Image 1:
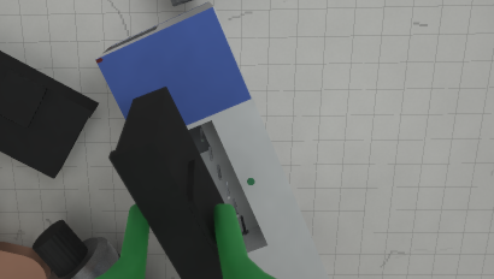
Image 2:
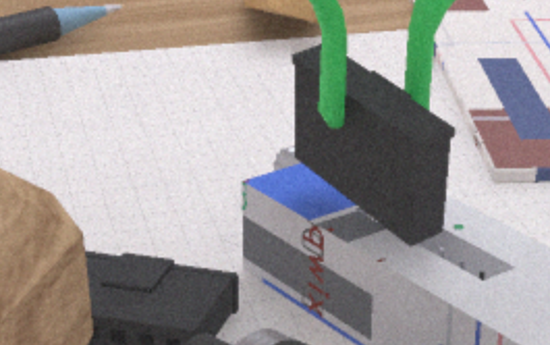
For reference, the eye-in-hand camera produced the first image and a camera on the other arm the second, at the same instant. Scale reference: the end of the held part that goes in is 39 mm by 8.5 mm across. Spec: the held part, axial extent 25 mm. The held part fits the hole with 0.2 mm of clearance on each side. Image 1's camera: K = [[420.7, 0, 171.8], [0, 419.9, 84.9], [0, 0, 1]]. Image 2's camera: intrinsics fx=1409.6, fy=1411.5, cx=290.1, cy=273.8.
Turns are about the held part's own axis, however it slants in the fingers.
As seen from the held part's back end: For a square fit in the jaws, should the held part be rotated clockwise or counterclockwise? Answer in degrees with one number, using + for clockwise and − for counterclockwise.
24
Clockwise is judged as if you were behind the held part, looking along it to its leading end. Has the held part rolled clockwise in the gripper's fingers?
No
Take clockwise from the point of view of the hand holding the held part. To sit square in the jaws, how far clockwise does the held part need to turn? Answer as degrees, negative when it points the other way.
24
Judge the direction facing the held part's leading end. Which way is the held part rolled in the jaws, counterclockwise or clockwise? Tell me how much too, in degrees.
Clockwise, 24°
